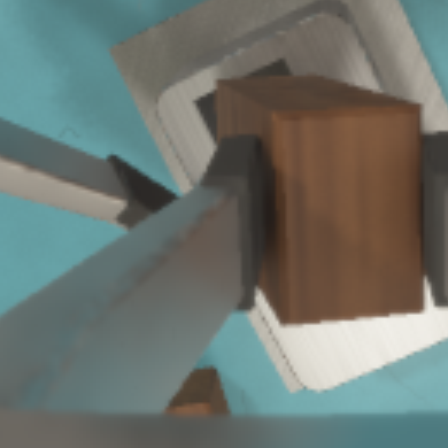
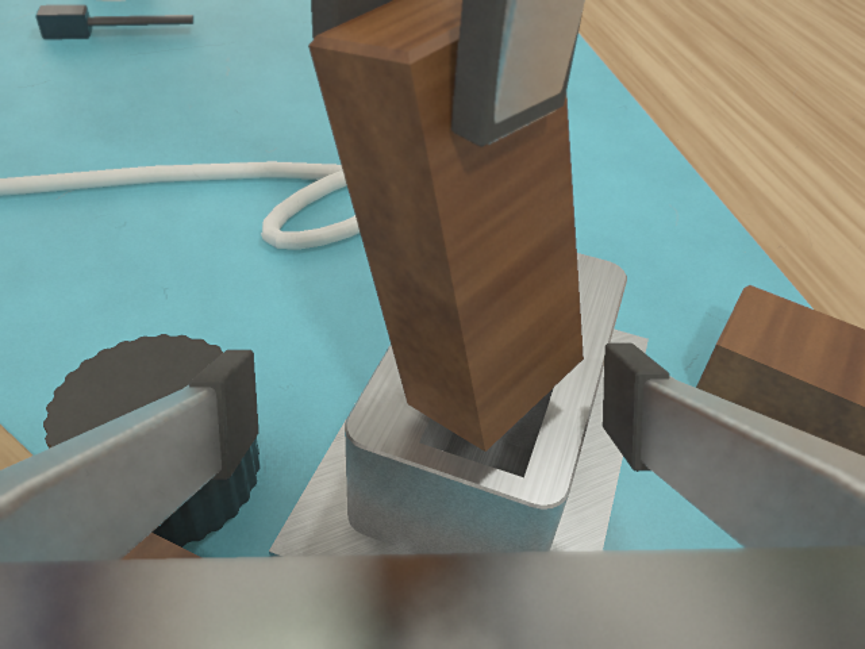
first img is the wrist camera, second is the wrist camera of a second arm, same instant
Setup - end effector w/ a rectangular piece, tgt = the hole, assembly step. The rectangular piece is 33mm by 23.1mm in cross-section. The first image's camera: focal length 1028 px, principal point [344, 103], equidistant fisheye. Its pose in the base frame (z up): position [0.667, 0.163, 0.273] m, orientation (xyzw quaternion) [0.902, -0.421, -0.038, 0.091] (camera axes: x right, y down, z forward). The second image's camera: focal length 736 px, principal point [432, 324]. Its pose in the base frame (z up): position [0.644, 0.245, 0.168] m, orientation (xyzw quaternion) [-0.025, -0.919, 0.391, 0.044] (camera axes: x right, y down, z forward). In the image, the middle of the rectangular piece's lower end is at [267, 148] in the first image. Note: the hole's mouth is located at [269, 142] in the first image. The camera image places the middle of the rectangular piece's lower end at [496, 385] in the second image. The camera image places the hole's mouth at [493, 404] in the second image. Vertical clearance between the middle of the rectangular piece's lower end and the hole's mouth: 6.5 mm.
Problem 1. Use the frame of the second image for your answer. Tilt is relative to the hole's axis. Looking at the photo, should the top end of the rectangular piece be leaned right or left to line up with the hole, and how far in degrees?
Right, 14°
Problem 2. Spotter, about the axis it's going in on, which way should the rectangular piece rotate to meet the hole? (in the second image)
Counterclockwise
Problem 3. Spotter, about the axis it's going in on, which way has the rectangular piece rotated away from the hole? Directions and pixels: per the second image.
Clockwise
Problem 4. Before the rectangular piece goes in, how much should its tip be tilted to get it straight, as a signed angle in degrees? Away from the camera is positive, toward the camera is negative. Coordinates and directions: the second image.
+2°
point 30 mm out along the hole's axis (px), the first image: [260, 176]
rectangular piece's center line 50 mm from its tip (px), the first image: [312, 184]
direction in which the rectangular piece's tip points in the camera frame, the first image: [-0.23, -0.09, 0.97]
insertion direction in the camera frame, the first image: [-0.01, -0.20, 0.98]
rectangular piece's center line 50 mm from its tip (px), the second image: [463, 186]
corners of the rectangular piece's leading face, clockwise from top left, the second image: [416, 407], [505, 331], [576, 364], [485, 449]
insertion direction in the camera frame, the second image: [-0.06, 0.72, 0.69]
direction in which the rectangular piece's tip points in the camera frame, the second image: [0.17, 0.77, 0.62]
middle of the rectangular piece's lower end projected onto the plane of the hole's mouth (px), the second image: [493, 404]
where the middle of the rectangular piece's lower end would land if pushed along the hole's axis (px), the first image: [269, 142]
